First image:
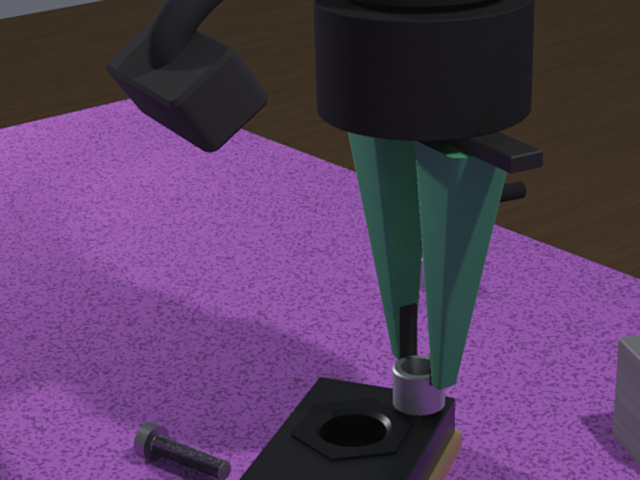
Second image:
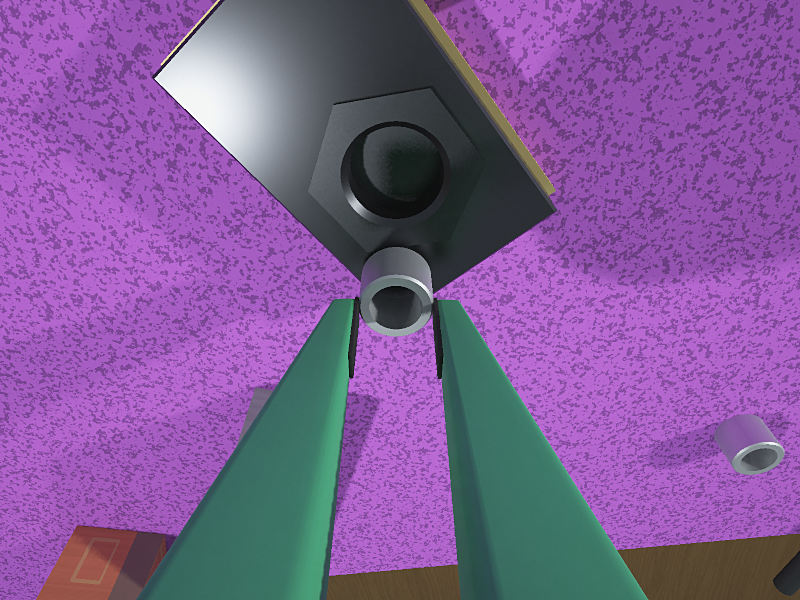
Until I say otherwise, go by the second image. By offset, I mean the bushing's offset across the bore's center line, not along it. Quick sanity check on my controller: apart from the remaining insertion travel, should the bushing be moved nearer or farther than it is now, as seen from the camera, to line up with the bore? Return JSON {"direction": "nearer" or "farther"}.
{"direction": "nearer"}

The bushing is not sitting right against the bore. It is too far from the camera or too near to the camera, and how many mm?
Too far from the camera, by 30.6 mm.
